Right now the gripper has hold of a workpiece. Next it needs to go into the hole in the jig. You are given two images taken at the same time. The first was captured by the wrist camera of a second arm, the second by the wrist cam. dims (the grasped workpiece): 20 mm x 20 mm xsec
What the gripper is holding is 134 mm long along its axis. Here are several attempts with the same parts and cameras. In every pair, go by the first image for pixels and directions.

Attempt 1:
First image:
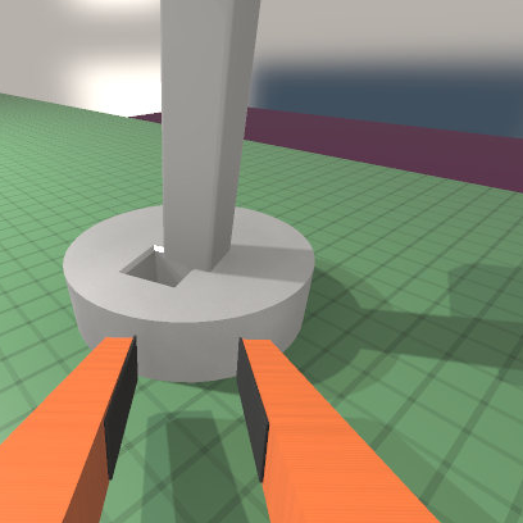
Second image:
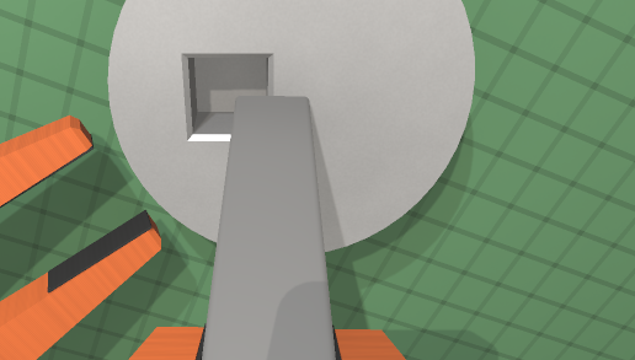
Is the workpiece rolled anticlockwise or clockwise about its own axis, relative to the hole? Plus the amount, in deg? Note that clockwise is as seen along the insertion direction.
0 degrees
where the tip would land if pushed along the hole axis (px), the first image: (197, 255)
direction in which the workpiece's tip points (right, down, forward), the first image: [-0.03, 0.77, 0.64]

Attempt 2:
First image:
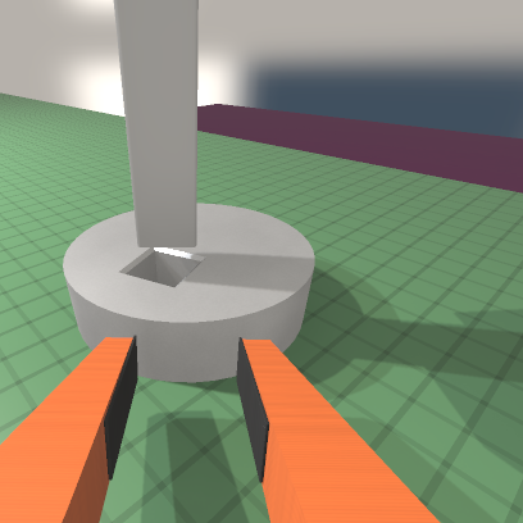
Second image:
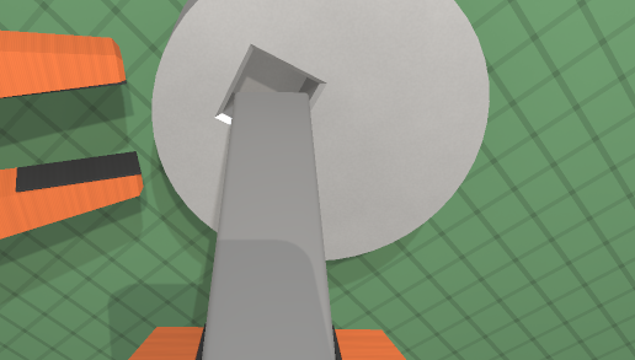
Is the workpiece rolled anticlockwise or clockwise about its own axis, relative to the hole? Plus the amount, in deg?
anticlockwise, 27 degrees
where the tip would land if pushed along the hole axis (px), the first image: (170, 263)
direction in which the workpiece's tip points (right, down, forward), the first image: [0.01, 0.81, 0.59]

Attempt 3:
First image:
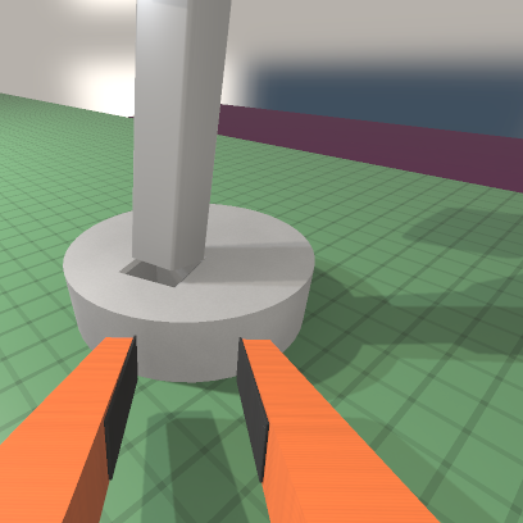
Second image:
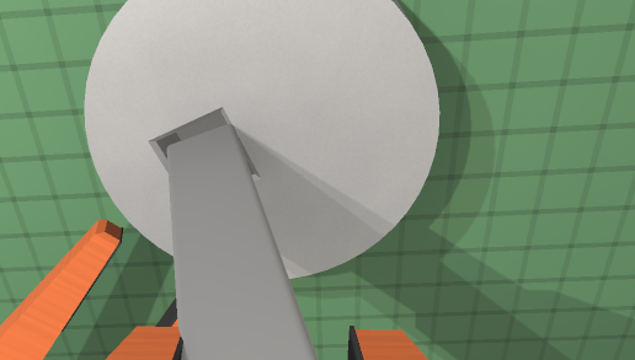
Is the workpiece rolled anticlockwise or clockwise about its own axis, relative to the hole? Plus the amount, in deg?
clockwise, 9 degrees
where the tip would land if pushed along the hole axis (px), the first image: (168, 263)
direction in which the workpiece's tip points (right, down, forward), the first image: [-0.08, 0.90, 0.43]
